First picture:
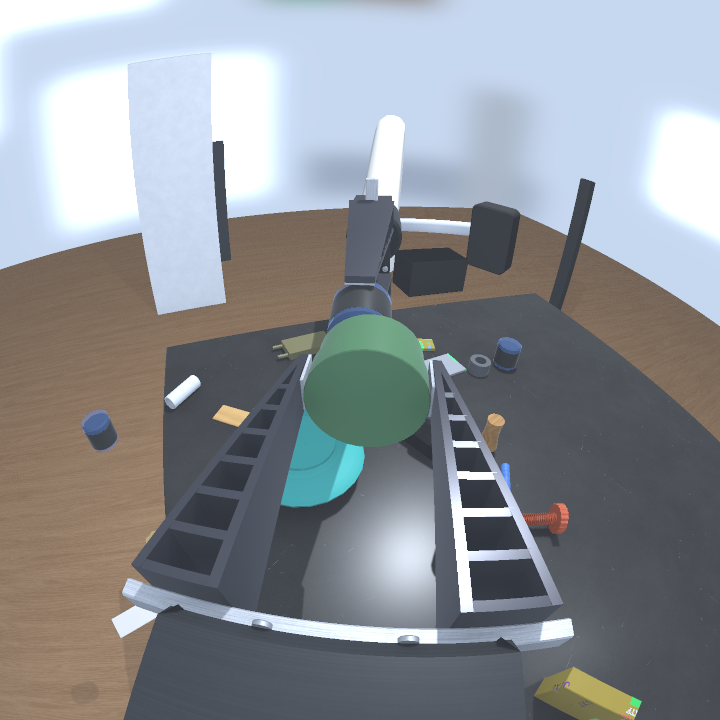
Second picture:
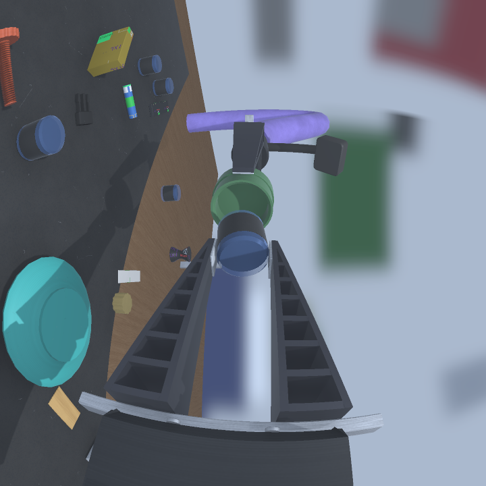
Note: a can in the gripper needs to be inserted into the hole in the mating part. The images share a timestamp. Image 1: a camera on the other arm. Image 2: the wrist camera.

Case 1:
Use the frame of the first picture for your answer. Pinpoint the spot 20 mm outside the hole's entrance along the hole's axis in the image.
(373, 339)
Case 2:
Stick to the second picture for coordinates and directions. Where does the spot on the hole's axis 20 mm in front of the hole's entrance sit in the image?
(239, 221)
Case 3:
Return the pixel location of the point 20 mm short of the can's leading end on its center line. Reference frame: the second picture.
(242, 244)
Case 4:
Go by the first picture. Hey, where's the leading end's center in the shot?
(359, 340)
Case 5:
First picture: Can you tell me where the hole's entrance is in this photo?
(371, 360)
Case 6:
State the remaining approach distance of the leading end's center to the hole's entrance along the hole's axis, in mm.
17.7 mm
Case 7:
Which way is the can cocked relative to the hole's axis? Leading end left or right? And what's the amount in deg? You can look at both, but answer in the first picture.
3.2° right
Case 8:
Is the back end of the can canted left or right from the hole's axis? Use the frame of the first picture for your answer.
left
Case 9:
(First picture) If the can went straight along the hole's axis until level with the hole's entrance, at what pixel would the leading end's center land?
(356, 359)
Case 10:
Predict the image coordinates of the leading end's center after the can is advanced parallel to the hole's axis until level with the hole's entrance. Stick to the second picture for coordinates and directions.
(242, 217)
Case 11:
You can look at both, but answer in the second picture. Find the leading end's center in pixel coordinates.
(240, 228)
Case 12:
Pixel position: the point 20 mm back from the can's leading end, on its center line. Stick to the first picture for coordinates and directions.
(361, 318)
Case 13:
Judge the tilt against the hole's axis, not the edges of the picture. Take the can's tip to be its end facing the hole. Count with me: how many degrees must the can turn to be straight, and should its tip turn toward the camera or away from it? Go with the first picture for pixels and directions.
6.6 degrees, toward the camera.
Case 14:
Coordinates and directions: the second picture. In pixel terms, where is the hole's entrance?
(241, 209)
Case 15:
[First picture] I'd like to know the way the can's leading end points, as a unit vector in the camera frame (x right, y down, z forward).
[-0.04, 0.67, -0.74]
